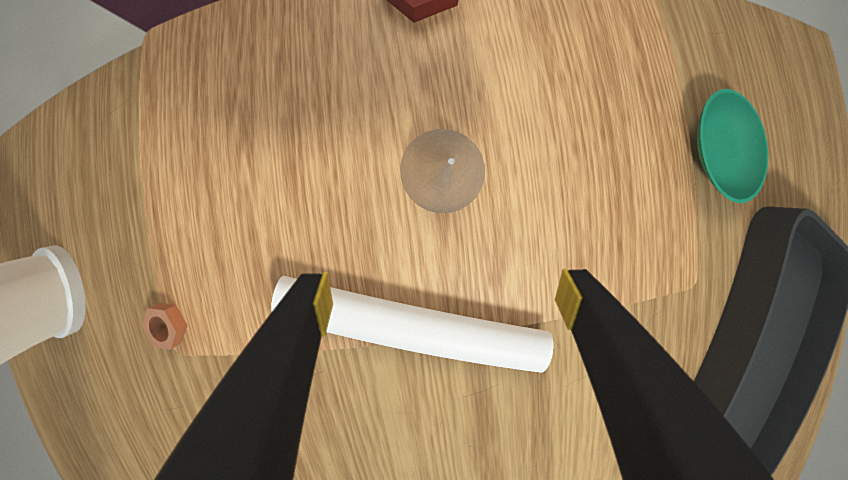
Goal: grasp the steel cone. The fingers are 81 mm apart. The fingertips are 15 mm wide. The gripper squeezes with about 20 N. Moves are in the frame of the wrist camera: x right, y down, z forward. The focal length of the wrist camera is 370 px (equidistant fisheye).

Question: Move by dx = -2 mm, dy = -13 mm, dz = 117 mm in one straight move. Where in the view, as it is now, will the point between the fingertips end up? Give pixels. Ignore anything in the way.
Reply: (432, 245)

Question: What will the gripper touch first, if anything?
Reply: The table

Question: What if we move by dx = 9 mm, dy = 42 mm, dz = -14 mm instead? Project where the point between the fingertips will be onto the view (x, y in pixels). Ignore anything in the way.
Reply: (474, 415)

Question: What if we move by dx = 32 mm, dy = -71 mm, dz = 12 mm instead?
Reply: (523, 103)
